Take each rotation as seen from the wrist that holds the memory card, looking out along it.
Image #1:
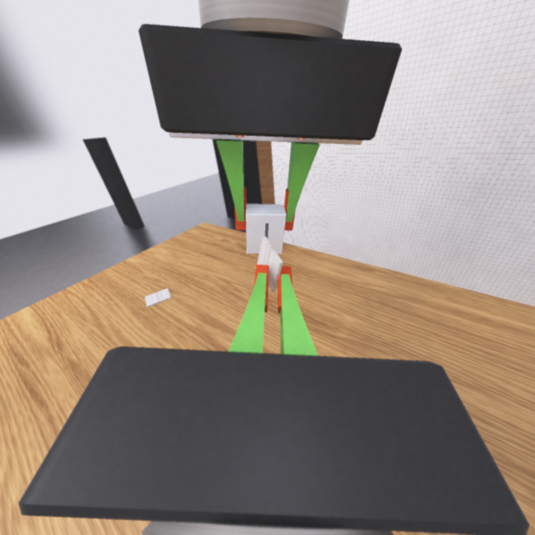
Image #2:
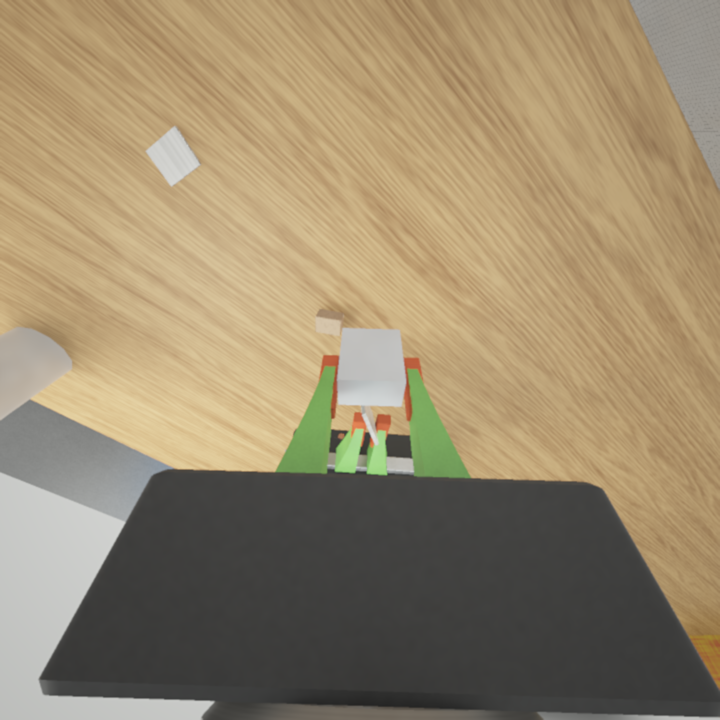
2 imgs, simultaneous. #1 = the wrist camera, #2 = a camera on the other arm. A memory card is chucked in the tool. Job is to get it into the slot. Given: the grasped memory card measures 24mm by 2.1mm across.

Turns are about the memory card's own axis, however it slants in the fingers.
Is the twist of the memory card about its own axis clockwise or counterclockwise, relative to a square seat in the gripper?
Clockwise
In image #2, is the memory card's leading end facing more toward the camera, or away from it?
Toward
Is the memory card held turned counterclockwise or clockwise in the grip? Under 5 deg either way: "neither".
Clockwise
